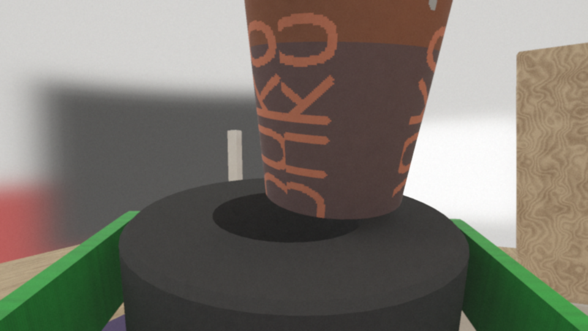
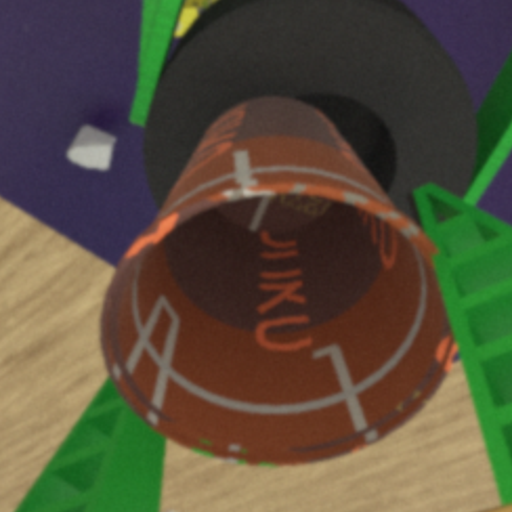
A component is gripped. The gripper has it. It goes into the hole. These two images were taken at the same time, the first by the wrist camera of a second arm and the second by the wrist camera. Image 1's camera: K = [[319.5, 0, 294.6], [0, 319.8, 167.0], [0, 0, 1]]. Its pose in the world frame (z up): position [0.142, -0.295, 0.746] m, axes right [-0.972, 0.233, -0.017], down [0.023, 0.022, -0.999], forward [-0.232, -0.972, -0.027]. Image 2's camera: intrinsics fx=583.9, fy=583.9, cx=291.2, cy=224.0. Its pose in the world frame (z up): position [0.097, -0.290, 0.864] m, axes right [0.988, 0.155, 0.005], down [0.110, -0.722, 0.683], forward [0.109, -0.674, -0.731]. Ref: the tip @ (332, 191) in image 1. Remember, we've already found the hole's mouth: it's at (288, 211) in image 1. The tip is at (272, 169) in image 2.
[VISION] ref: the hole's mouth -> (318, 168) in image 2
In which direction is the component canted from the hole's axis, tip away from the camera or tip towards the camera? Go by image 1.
Away

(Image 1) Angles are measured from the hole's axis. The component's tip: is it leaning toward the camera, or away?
away

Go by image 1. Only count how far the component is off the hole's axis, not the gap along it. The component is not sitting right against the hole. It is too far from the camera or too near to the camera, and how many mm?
Too far from the camera, by 2.8 mm.

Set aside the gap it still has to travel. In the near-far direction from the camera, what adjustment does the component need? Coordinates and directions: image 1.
Move it nearer the camera.

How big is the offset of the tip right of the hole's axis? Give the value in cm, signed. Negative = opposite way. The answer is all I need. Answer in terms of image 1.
+1.33
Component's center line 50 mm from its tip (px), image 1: (343, 16)
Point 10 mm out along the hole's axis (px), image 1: (289, 180)
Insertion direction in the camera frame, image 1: [-0.02, 0.98, 0.19]
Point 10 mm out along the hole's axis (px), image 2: (320, 185)
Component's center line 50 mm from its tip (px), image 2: (278, 269)
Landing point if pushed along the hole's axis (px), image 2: (272, 159)
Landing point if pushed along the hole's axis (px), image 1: (331, 210)

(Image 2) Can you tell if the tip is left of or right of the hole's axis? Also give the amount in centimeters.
Left, 1.30 cm

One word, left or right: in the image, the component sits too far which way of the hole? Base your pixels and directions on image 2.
left
